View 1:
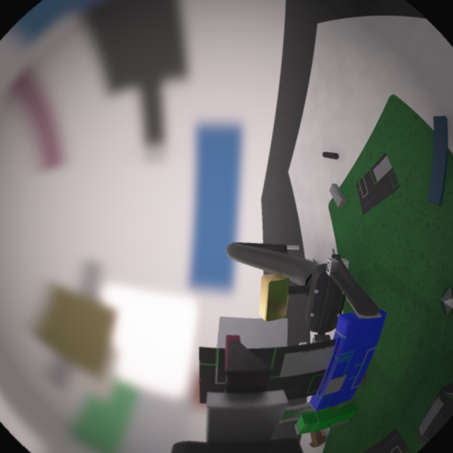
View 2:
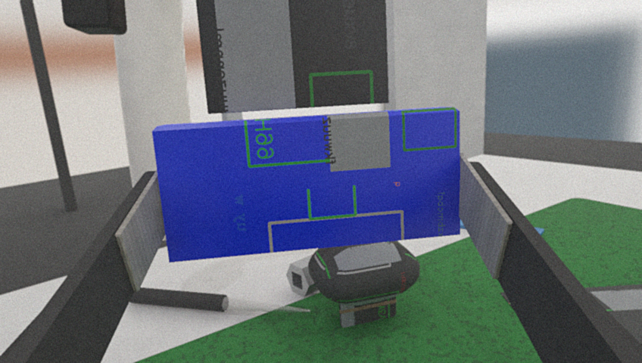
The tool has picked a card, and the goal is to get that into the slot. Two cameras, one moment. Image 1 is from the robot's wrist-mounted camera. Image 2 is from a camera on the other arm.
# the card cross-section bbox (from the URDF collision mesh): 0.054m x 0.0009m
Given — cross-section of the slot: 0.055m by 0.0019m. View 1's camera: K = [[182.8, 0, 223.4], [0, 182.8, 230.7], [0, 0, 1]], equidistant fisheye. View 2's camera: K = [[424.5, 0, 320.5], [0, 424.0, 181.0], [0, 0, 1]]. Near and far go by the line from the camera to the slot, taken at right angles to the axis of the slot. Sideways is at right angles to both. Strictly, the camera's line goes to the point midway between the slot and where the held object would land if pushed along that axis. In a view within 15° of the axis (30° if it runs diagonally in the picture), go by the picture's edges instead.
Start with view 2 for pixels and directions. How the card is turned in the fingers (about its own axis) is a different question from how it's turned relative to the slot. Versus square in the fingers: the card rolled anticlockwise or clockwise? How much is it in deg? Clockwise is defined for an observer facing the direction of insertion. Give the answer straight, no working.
0 degrees

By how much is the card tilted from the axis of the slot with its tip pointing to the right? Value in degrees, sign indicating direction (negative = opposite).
0

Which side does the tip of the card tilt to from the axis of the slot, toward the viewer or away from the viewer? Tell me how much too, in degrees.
0 degrees
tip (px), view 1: (326, 369)
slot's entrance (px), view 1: (328, 369)
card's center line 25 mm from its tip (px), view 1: (293, 376)
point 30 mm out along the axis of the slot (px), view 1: (290, 376)
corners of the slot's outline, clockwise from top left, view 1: (338, 337), (339, 338), (318, 394), (317, 392)
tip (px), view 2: (300, 108)
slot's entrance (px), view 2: (300, 116)
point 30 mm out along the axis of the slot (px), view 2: (293, 10)
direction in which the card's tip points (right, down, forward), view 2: [0.06, 0.98, 0.18]
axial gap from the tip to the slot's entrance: 2.3 mm
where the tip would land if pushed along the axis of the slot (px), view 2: (300, 116)
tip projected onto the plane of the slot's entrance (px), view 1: (328, 369)
